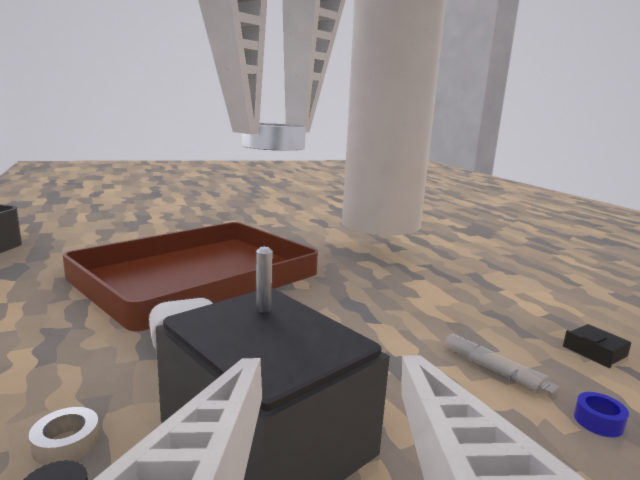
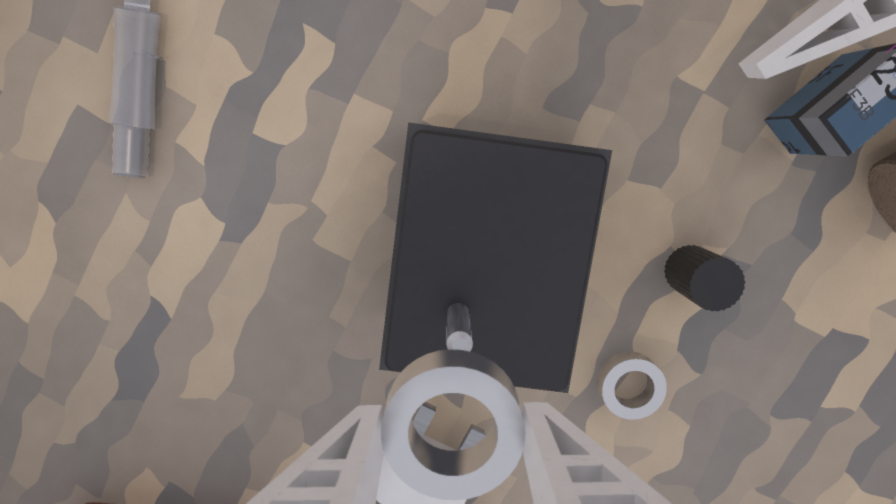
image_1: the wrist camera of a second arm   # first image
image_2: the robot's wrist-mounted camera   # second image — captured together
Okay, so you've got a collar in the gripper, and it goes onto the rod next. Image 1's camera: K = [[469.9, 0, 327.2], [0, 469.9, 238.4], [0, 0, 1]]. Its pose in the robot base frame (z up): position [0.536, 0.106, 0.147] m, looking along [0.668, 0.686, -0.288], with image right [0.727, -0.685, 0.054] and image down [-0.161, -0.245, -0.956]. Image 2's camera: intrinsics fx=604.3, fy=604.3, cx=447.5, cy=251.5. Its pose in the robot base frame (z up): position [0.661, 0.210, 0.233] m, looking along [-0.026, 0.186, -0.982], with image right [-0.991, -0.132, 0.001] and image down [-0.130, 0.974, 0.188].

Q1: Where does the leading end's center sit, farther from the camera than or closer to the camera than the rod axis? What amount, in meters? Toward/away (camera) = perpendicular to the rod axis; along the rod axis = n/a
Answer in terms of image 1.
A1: 0.0000 m

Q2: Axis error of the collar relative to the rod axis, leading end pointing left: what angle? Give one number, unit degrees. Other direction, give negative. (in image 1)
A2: 0

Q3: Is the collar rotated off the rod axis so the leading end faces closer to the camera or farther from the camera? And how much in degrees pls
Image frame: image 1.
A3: 0 deg
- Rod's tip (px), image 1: (264, 248)
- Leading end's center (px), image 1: (273, 147)
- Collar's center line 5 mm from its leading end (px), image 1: (273, 134)
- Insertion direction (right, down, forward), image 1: [-0.05, 0.96, 0.29]
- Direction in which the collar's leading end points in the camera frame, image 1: [-0.06, 0.96, 0.28]
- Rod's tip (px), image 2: (459, 345)
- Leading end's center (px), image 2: (452, 412)
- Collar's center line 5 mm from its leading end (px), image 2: (452, 424)
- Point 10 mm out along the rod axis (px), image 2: (460, 359)
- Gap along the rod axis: 0.0431 m
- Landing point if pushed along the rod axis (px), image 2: (451, 337)
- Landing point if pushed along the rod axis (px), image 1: (271, 248)

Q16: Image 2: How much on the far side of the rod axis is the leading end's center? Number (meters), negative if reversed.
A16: -0.0022

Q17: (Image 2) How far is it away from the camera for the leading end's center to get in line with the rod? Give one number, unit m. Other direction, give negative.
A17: 0.0022
